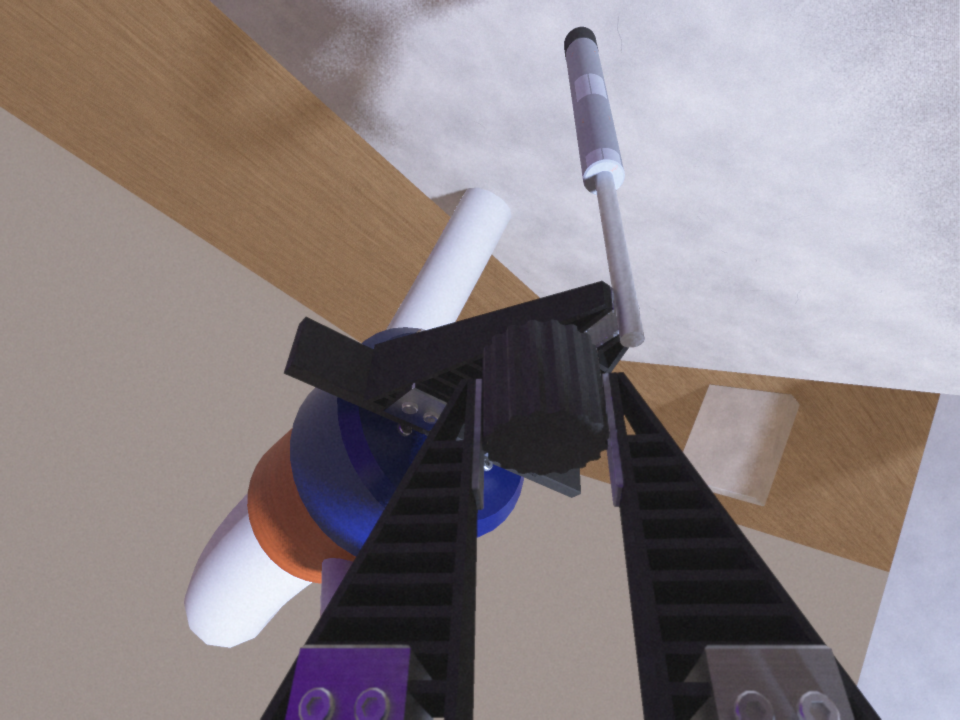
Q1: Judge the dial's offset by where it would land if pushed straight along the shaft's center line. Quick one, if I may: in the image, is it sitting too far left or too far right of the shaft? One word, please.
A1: left
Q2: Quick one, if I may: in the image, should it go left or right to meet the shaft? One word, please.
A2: right
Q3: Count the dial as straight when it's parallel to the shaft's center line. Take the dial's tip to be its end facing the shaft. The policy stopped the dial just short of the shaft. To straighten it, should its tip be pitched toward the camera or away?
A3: Its tip should be pitched away from the camera.
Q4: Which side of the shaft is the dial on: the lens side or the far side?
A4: the lens side
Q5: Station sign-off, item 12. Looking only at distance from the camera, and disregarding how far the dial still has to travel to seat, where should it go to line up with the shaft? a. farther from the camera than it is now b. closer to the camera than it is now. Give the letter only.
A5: a
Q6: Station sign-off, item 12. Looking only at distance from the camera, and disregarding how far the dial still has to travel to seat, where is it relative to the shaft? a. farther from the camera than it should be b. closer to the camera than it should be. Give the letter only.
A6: b
